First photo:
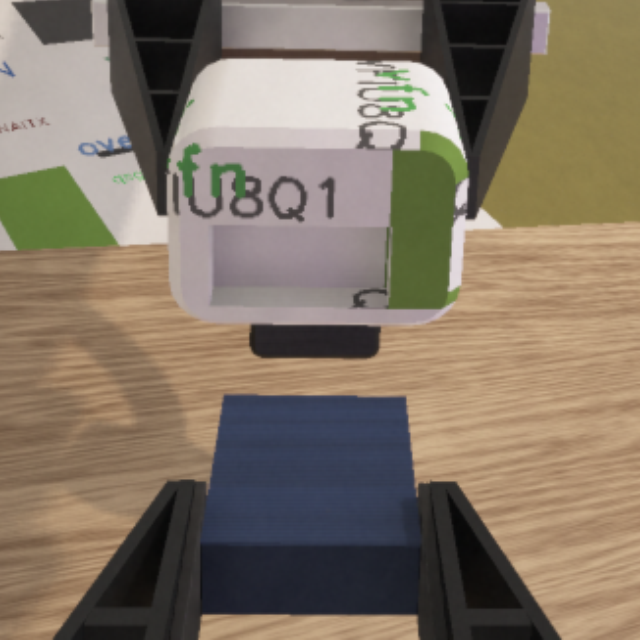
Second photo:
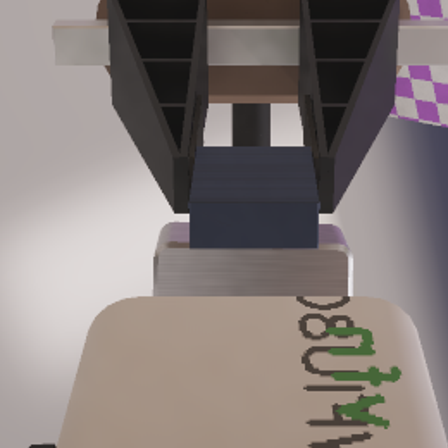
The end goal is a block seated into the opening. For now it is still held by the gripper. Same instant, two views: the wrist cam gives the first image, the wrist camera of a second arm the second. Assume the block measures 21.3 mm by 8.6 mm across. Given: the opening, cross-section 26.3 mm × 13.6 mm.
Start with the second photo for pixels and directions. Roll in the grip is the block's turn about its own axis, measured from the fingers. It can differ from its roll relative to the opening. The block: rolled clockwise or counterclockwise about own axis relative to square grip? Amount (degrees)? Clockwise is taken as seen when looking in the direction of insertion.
0°
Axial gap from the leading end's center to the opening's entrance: 27.8 mm
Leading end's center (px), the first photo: (314, 425)
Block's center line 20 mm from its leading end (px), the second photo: (253, 169)
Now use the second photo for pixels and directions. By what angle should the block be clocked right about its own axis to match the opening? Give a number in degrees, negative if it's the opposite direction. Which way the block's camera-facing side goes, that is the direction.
0
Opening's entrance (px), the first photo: (299, 267)
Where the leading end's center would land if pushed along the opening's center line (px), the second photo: (254, 344)
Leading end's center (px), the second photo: (254, 226)
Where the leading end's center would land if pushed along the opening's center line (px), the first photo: (317, 281)
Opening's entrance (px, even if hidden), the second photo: (235, 359)
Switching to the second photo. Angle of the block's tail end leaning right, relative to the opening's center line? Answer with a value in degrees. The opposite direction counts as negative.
0
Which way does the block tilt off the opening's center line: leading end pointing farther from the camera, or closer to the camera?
Closer
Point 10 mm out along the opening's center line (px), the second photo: (236, 309)
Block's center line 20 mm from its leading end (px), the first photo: (310, 572)
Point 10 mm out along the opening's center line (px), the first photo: (297, 311)
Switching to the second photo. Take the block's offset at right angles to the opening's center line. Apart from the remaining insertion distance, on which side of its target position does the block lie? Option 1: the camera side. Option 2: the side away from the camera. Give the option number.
1
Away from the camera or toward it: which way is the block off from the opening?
toward
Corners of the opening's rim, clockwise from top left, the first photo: (208, 224), (392, 227), (388, 308), (209, 306)
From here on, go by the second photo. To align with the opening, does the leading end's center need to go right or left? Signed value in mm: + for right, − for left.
-2.6
